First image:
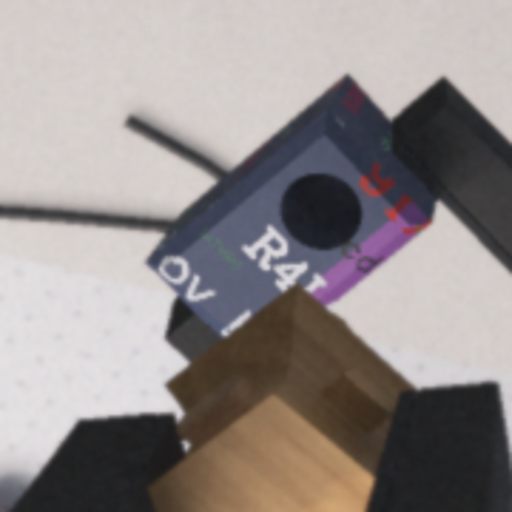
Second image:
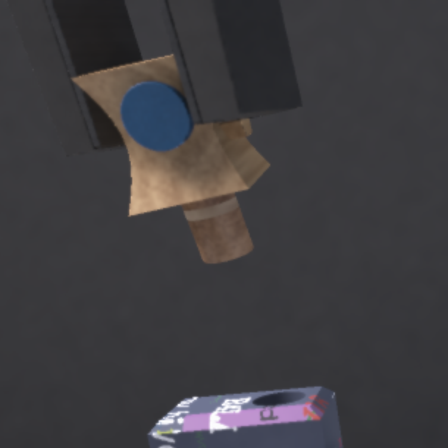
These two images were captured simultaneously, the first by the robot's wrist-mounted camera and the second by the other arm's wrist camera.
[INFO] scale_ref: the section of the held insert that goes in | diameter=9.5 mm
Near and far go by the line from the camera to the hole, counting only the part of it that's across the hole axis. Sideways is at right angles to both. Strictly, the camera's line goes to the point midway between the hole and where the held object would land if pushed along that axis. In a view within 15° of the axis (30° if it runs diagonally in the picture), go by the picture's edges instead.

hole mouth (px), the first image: x=321, y=211
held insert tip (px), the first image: x=315, y=339
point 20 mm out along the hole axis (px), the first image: x=301, y=254
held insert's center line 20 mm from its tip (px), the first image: x=297, y=435
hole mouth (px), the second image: x=279, y=398
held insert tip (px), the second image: x=229, y=255
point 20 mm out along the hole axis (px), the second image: x=262, y=302
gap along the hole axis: 0.030 m
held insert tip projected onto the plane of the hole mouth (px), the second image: x=256, y=409
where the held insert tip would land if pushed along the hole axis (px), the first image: x=342, y=264
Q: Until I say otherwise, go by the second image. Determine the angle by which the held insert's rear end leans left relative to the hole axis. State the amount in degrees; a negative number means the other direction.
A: 10
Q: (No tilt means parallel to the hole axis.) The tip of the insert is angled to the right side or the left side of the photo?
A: It is angled to the right side.
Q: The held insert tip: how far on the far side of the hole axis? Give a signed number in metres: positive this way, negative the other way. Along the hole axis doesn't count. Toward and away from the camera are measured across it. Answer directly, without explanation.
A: -0.006
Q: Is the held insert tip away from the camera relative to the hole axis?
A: no
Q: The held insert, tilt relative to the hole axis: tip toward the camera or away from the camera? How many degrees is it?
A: 8 degrees away
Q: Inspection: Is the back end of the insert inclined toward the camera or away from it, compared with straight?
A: The back end is inclined 8° toward the camera.
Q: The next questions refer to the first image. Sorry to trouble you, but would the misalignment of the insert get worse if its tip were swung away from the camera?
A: No
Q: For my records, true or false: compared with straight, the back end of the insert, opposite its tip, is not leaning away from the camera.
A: False
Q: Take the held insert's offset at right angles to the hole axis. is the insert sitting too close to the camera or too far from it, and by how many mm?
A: too far from the camera, 6 mm
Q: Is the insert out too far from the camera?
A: Yes
